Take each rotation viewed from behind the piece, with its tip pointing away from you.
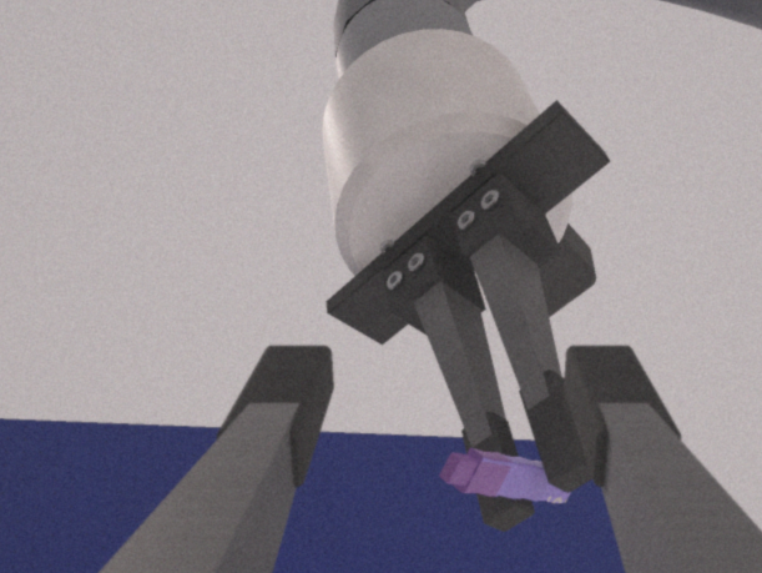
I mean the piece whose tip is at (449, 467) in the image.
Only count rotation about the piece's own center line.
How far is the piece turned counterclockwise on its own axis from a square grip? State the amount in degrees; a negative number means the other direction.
-30
